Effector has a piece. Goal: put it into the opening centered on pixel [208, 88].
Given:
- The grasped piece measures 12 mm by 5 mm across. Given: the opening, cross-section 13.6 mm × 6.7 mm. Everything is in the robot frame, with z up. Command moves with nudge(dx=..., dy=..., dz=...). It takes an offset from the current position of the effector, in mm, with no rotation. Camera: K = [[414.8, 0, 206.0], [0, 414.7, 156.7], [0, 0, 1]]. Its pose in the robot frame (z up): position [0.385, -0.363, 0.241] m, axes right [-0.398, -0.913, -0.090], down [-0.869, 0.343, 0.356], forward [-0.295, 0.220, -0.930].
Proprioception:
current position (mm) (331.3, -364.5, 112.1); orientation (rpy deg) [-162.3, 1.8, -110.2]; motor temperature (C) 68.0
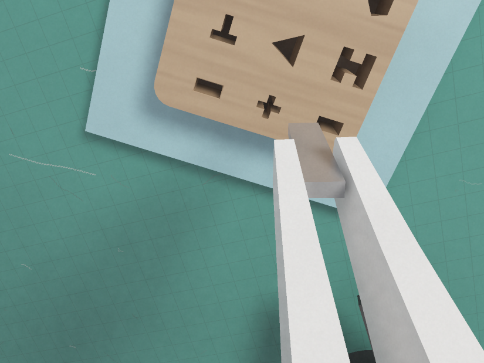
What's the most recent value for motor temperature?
68.0 C
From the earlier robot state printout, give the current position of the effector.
(331.3, -364.5, 112.1)
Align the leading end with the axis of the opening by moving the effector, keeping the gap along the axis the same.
nudge(dx=24.3, dy=35.7, dz=0.0)
